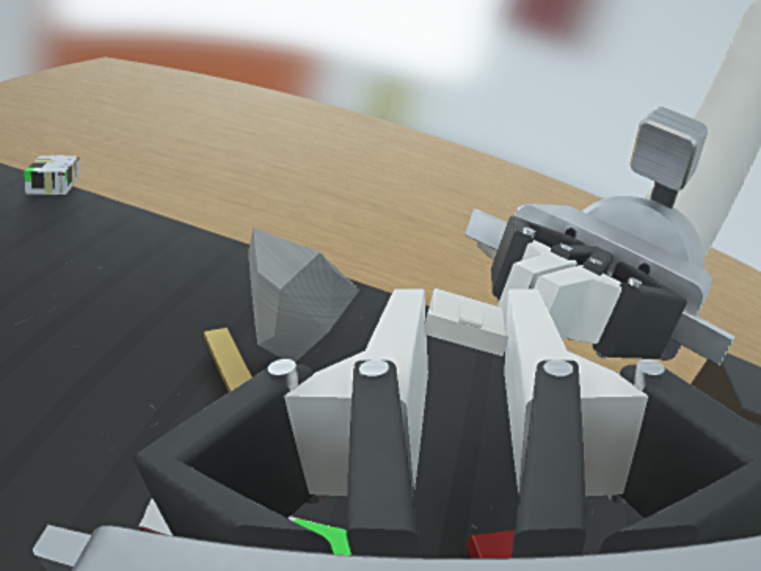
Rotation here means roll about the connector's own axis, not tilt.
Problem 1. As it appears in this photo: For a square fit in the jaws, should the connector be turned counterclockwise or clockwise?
Counterclockwise
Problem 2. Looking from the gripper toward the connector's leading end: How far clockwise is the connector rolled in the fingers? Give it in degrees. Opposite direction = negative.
+18
